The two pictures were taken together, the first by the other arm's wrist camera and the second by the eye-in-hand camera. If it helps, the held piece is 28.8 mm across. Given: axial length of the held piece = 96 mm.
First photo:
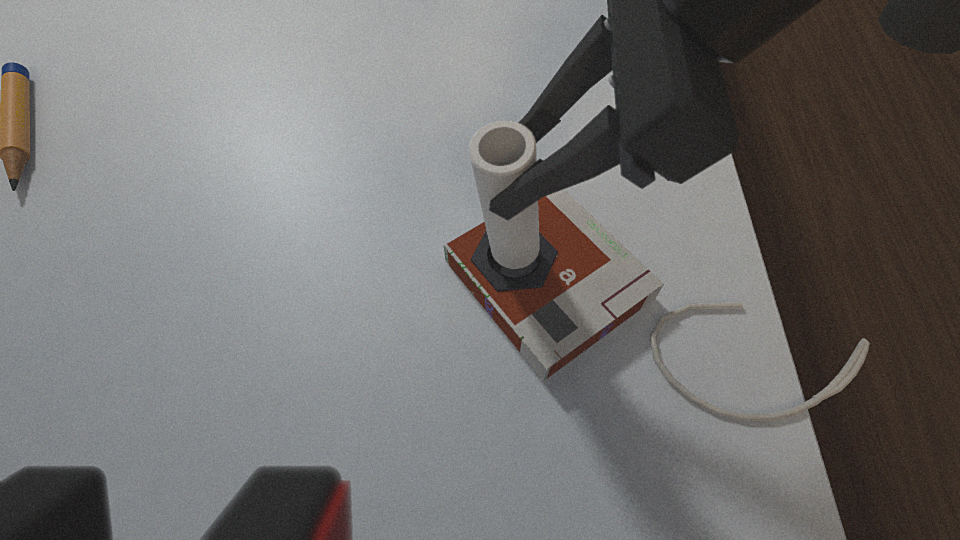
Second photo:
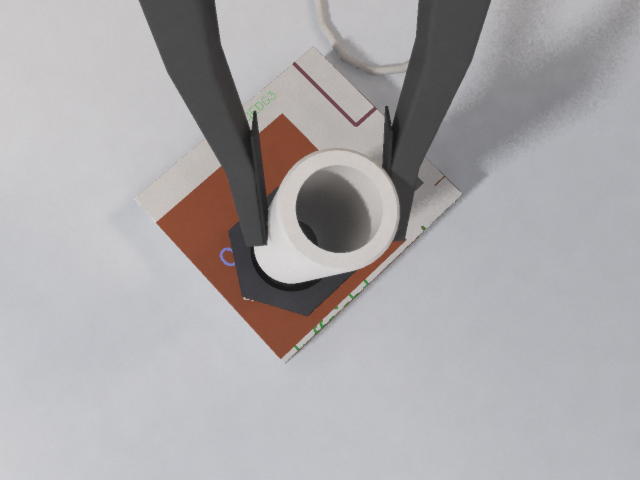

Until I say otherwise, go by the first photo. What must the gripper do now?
Tilt the held piece's upper end 6 deg right and 8 deg to the far side, pivoting on its bottom. Then slide it straight in.
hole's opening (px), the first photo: [514, 255]
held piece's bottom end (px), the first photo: [515, 246]
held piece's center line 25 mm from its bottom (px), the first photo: [512, 226]
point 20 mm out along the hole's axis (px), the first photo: [516, 236]
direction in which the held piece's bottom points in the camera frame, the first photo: [0.12, 0.42, 0.90]
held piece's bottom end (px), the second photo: [291, 245]
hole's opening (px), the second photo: [292, 250]
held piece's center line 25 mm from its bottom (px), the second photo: [300, 239]
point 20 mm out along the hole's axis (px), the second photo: [291, 240]
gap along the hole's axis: 9.0 mm
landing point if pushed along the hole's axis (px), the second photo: [292, 250]
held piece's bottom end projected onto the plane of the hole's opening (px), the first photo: [514, 255]
